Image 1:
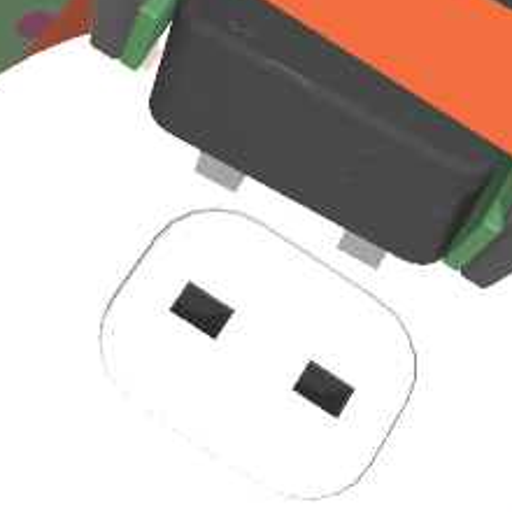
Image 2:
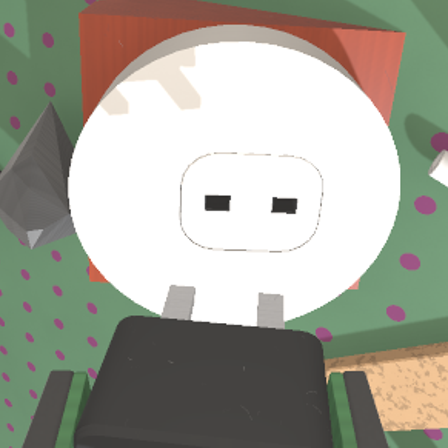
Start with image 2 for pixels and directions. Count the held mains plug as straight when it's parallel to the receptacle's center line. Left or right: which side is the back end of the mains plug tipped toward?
Left

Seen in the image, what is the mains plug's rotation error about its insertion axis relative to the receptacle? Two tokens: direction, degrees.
anticlockwise 2

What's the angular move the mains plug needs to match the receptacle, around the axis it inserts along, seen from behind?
2 degrees clockwise

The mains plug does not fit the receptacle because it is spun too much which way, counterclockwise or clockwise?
counterclockwise

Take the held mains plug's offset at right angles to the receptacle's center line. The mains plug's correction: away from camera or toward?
Away from the camera.

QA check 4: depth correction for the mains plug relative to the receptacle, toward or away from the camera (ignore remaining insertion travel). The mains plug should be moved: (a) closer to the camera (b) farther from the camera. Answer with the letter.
b

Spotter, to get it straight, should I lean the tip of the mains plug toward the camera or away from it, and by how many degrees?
Toward the camera, 2°

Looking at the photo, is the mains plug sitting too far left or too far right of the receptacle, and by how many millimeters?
Too far left, 8.5 mm

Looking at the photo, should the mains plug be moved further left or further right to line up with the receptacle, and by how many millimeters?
Further right, 8.5 mm
